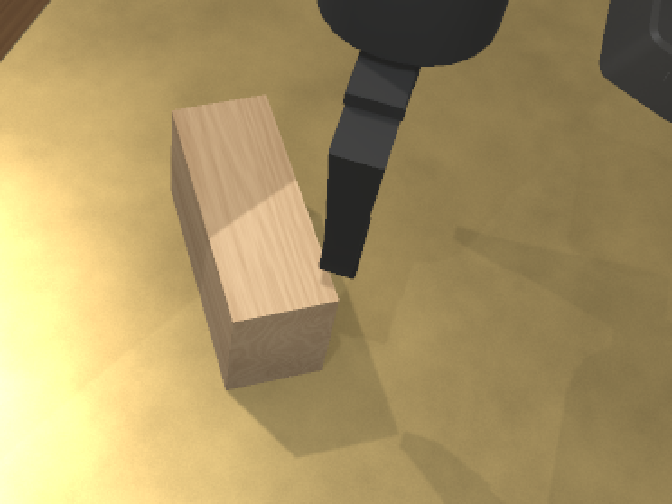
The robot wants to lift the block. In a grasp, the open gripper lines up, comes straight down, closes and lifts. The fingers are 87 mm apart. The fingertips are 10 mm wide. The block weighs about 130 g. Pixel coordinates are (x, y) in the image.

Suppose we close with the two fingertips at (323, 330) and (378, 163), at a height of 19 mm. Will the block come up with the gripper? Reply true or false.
false
